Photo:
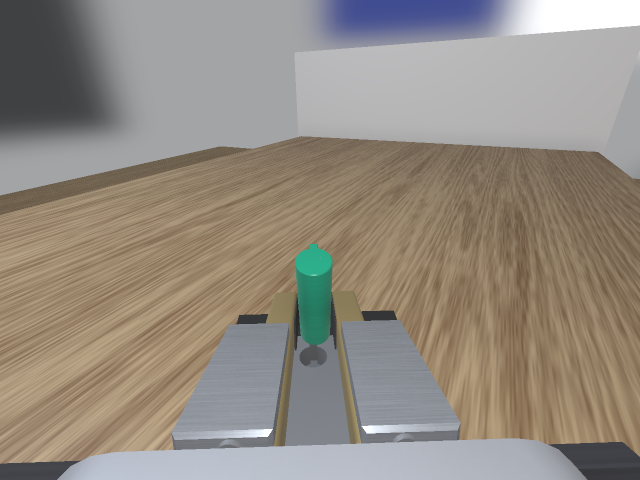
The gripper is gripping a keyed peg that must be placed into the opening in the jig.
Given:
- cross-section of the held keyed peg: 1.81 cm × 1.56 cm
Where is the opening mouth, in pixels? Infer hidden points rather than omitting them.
(313, 356)
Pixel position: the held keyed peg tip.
(315, 331)
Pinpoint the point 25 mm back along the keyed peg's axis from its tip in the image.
(314, 303)
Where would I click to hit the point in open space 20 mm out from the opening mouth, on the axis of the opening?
(312, 329)
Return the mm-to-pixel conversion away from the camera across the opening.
1.3
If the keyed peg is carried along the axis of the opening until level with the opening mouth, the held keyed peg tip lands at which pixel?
(316, 364)
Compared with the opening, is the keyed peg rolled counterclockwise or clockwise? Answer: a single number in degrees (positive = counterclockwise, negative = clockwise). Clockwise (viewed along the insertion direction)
+0.4
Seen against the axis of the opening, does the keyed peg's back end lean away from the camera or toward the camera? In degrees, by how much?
17.6° toward
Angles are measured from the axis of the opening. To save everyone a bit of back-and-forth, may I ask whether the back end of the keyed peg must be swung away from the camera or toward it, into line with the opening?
Away
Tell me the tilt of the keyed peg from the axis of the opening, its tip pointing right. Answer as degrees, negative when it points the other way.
-0.3
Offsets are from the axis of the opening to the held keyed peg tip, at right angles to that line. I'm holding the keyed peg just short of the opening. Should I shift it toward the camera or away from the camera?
I should shift it away from the camera.
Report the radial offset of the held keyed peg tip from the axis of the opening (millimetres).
6.1
